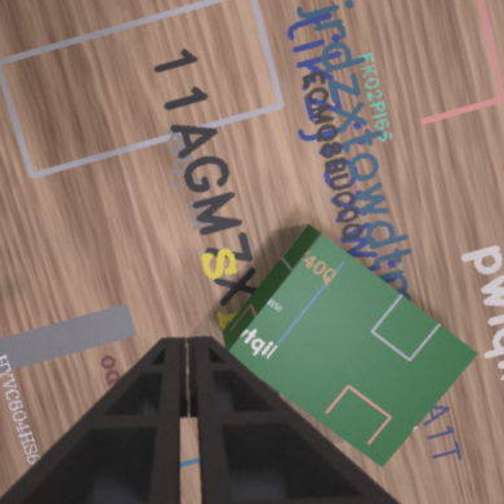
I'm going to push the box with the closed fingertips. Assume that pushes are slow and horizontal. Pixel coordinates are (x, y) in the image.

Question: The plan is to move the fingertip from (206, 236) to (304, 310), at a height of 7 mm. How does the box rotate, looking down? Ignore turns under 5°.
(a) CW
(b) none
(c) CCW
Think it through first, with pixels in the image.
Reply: In the image, it goes mostly right.
The center of mass is at (344, 342). Projected to the push's height, it's at (341, 338).
The push's line passes through the center of mass.
Pushing right, through the center of mass, slides it with almost no turn.
Answer: b
